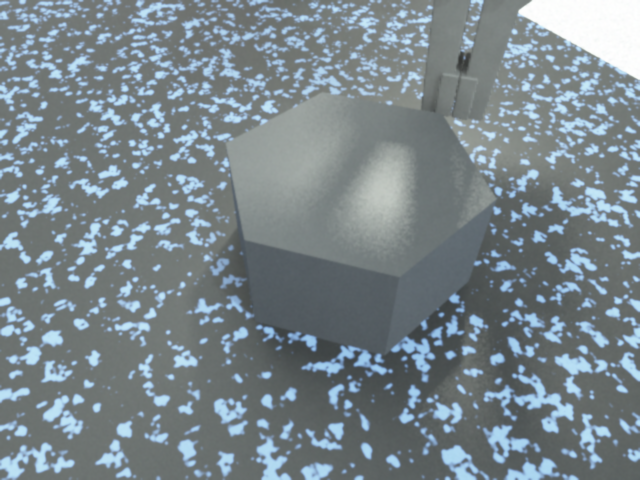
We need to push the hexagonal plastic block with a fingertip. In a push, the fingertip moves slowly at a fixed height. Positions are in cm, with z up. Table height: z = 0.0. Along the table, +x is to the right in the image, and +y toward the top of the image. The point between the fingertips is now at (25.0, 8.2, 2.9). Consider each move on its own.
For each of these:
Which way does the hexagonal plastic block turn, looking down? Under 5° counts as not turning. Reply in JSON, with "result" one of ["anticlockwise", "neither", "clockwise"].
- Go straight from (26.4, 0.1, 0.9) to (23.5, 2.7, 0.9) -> {"result": "anticlockwise"}
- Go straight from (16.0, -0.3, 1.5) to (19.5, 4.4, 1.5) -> {"result": "clockwise"}
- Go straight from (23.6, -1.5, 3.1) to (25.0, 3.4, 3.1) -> {"result": "anticlockwise"}
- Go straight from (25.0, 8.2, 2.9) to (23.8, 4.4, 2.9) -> {"result": "clockwise"}
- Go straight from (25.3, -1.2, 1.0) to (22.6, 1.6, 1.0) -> {"result": "neither"}
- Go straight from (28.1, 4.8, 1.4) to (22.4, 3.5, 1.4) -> {"result": "neither"}
